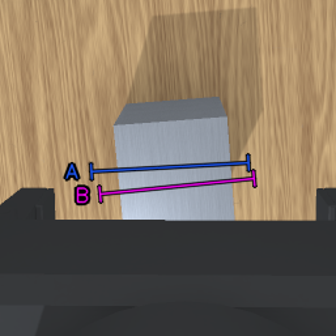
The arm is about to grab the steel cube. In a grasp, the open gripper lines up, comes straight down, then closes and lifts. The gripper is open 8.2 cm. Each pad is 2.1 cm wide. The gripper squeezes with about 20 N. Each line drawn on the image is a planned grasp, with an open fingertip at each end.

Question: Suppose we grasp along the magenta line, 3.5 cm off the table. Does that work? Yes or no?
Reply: Yes
